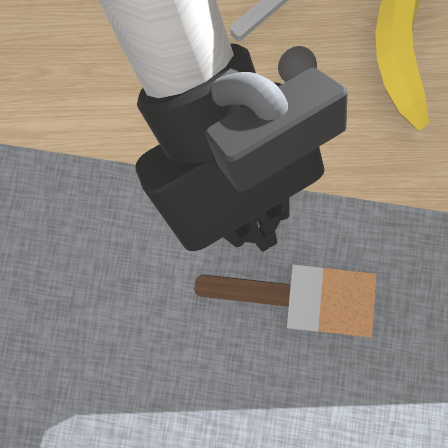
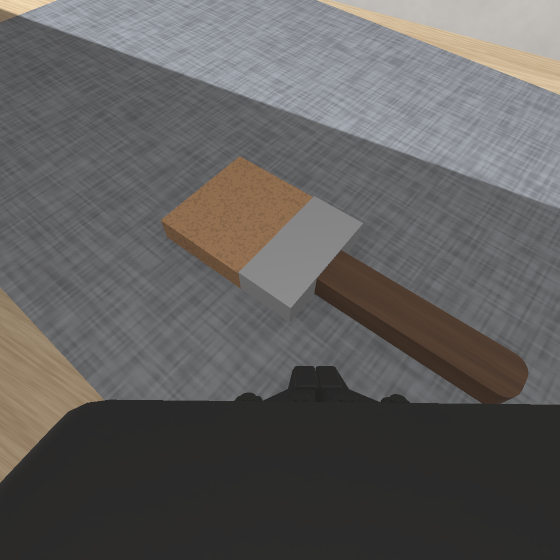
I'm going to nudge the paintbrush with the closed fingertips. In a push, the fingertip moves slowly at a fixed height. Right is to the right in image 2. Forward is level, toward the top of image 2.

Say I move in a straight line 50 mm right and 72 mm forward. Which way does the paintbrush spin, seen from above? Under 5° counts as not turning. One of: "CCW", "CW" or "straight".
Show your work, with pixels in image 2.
The push goes from (314, 384) to (414, 227).
In image 2, it goes mostly up.
The center of mass is at (308, 259).
The push's line passes right of the center of mass.
Pushing up, right of the center of mass, turns it counterclockwise.
Answer: CCW

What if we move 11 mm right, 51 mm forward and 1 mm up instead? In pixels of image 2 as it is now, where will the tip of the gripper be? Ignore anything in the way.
(333, 264)

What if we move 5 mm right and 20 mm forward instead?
(324, 331)
